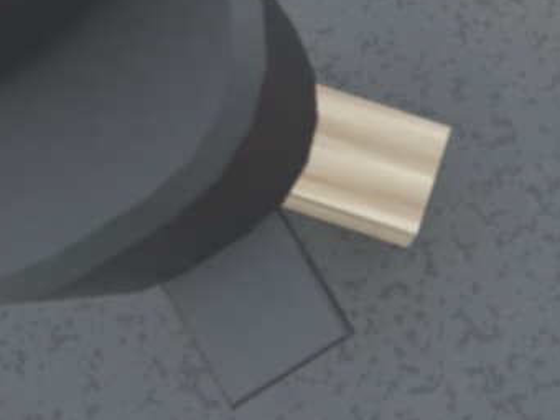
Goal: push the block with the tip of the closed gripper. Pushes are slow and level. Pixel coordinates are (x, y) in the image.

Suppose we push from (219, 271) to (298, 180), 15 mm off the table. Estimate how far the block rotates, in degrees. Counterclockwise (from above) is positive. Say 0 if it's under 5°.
-25
